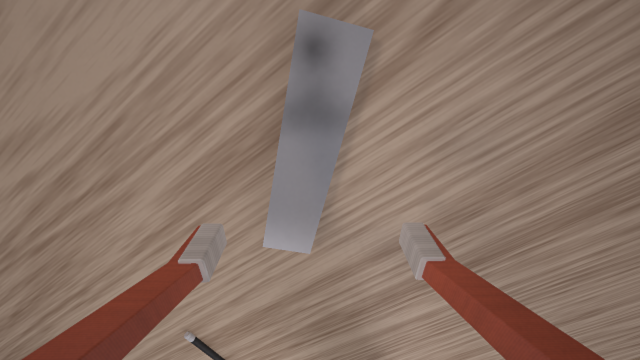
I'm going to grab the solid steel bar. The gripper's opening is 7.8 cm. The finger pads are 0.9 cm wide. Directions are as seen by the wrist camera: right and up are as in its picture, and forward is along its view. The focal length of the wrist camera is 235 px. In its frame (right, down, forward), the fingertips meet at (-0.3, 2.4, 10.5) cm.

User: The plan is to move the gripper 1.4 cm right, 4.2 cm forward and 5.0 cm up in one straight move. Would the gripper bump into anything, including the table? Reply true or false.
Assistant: false

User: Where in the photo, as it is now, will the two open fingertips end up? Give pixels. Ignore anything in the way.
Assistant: (274, 138) and (399, 138)

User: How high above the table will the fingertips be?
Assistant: 2.4 cm

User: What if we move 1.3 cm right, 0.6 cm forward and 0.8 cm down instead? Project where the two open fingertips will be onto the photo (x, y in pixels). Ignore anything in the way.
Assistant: (257, 247) and (422, 246)

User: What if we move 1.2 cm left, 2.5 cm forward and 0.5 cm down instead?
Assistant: (223, 232) and (363, 231)

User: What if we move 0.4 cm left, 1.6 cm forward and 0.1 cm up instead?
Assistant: (230, 223) and (381, 222)

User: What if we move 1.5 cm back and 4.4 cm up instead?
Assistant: (208, 126) and (413, 127)
